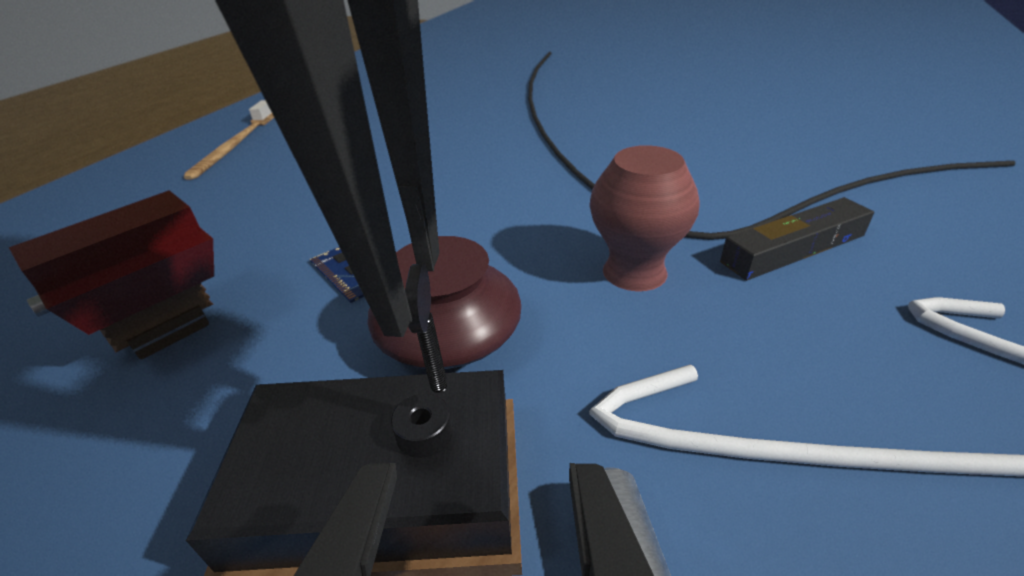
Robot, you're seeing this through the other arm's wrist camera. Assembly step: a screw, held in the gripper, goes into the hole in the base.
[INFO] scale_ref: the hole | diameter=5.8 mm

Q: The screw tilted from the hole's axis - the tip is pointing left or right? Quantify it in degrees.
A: right, 1 deg
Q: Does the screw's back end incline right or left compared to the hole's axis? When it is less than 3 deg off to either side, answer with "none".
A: none
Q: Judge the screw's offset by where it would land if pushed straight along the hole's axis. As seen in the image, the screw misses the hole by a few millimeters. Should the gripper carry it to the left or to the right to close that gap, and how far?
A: To the left, 6.9 mm
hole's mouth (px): x=420, y=415
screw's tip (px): x=439, y=386
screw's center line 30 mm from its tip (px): x=420, y=305
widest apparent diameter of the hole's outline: 20 px
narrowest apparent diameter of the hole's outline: 15 px
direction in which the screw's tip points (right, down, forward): [0.07, 0.78, 0.62]
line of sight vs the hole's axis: 40 deg
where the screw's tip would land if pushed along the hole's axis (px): x=443, y=409
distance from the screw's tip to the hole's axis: 6.9 mm
